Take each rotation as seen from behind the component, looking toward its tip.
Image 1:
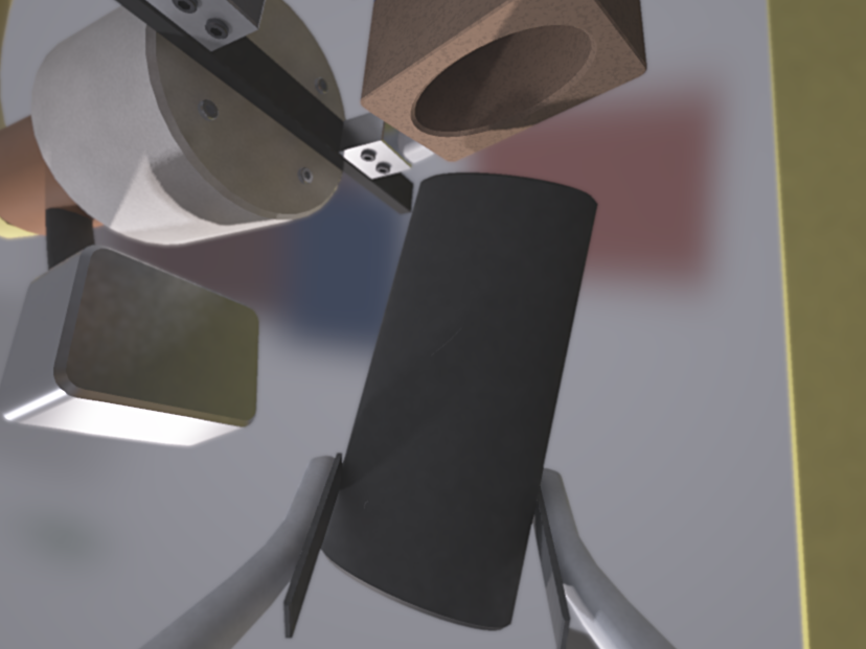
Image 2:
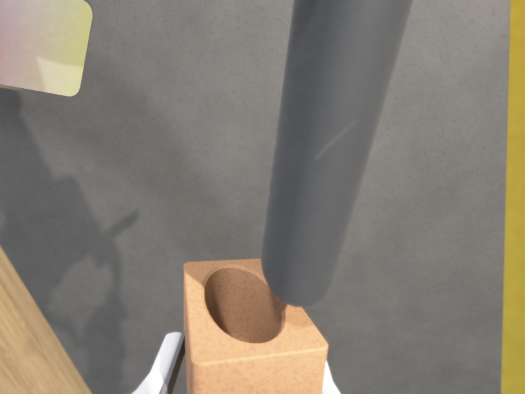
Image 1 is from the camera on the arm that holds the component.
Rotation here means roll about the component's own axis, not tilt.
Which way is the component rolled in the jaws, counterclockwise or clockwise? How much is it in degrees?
Counterclockwise, 23.0°
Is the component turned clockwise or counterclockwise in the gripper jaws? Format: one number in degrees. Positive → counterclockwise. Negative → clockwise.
+23.0
